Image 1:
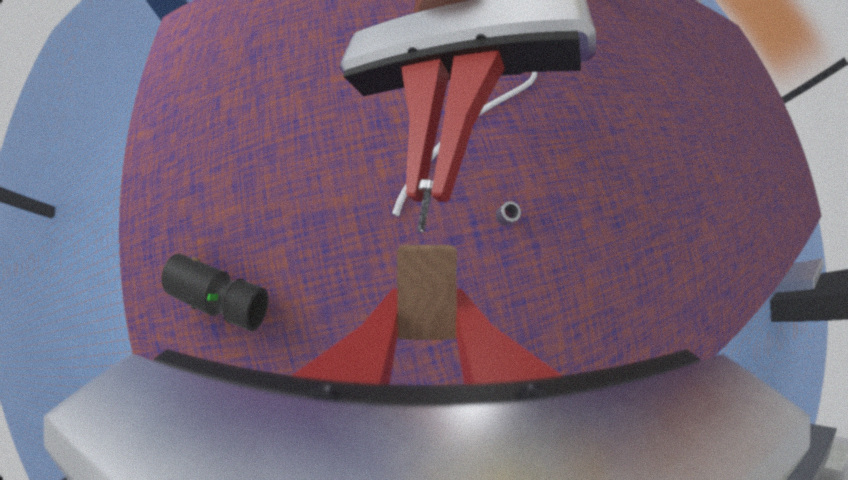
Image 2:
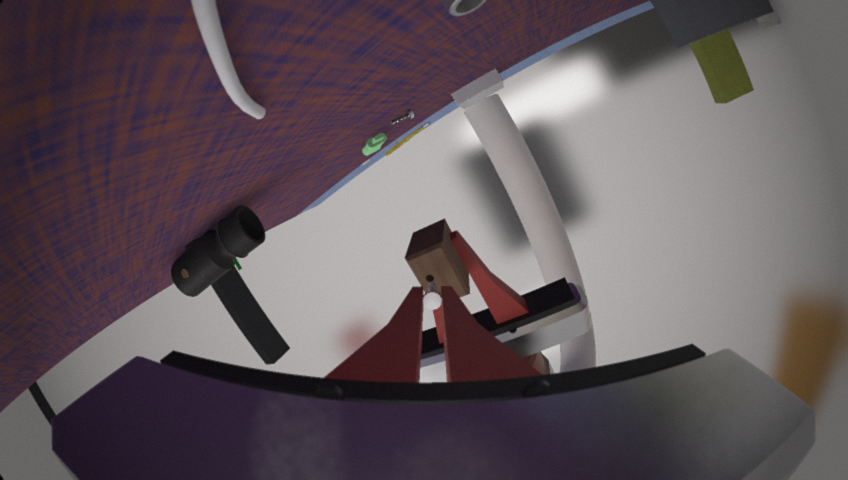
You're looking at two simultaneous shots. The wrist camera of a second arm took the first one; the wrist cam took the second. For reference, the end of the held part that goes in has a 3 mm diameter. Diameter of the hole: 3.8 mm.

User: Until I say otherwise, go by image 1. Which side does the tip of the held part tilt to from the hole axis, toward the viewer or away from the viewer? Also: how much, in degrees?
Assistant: 9.7° toward

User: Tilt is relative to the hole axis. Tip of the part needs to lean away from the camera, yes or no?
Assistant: Yes

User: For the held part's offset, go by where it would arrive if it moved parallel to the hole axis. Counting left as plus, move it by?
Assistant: 1.1 mm

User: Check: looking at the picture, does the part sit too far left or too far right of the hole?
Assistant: Too far right

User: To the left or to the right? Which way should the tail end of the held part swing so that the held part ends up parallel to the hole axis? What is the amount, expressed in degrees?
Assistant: 10.0° left

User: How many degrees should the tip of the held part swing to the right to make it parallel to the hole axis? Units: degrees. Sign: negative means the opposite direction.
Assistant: +10.0

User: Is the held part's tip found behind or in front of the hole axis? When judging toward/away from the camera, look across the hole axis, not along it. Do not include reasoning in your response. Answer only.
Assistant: In front
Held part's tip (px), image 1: (420, 231)
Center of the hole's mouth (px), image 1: (417, 244)
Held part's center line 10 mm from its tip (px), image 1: (425, 206)
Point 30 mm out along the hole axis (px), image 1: (417, 164)
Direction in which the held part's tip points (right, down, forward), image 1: [-0.17, 0.97, -0.19]
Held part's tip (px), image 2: (432, 284)
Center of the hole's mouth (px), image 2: (429, 278)
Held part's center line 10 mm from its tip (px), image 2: (432, 292)
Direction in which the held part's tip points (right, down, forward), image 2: [0.01, -0.19, 0.98]
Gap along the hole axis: 4.7 mm
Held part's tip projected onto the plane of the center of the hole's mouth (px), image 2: (432, 278)
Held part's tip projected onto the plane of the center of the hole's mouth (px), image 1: (420, 244)

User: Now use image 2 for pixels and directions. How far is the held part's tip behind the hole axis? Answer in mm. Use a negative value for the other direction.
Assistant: 0.0
